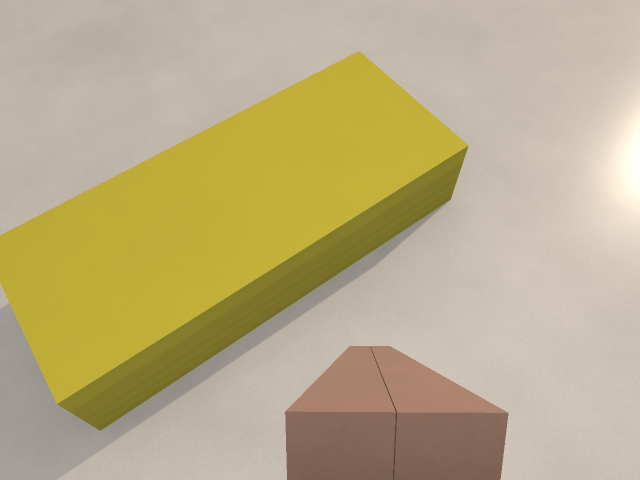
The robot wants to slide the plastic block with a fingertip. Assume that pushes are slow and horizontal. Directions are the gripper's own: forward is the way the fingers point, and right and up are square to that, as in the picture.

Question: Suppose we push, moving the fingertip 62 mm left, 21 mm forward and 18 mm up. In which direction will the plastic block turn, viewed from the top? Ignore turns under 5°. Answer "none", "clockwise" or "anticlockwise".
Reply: clockwise
